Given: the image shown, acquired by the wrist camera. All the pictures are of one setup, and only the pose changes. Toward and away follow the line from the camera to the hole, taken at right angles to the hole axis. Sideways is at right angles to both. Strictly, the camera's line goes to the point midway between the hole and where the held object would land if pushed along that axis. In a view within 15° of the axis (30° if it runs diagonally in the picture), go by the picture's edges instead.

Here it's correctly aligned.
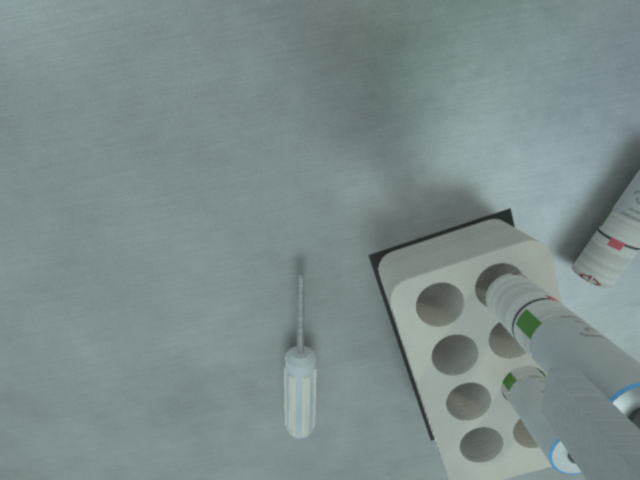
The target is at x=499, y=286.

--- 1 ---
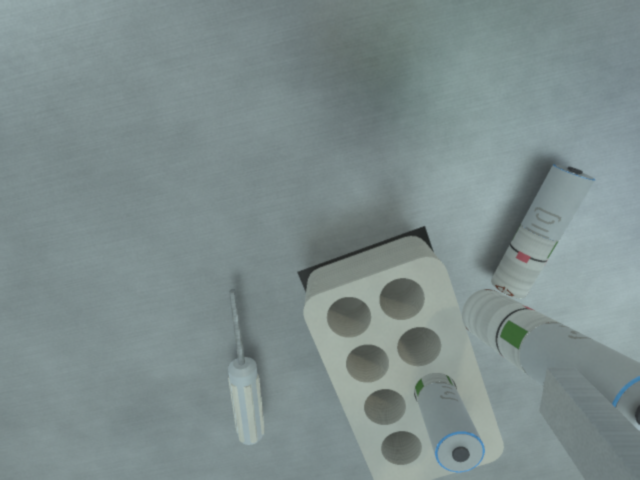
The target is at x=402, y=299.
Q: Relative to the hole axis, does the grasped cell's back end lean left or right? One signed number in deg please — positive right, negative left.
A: 11
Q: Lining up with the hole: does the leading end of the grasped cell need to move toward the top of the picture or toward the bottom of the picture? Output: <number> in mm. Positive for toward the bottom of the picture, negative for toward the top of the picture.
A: 4.3
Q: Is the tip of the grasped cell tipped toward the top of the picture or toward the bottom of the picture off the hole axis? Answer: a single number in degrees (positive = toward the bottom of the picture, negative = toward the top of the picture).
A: 5
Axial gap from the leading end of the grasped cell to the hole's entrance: 21.3 mm

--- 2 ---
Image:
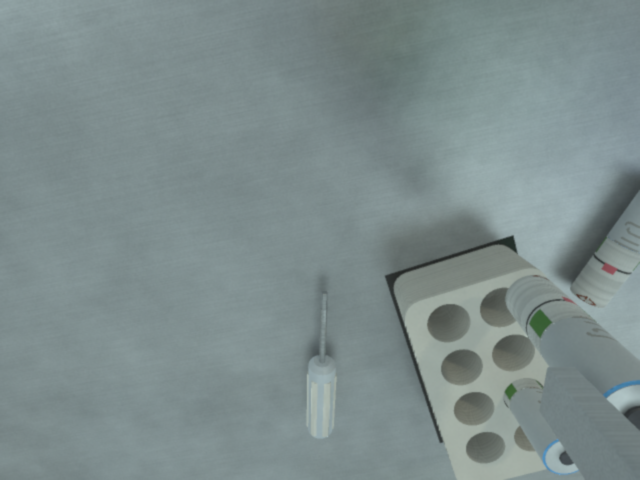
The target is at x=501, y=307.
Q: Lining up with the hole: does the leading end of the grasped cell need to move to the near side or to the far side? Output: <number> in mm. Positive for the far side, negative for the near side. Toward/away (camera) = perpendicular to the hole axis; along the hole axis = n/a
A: 13.1
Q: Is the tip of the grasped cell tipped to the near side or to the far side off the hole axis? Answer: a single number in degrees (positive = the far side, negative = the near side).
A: 5
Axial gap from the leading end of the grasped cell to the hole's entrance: 26.7 mm
